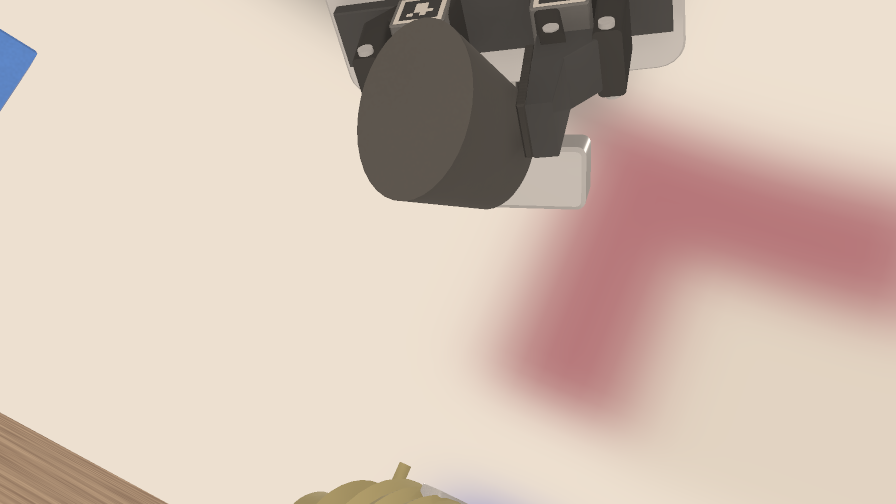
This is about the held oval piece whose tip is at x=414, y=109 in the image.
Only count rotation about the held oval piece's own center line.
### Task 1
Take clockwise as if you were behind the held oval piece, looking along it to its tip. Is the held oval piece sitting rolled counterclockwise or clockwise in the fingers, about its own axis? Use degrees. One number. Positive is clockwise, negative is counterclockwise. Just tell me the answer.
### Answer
-17
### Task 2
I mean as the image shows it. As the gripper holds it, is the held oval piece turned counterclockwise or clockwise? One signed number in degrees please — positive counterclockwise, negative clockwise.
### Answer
-17
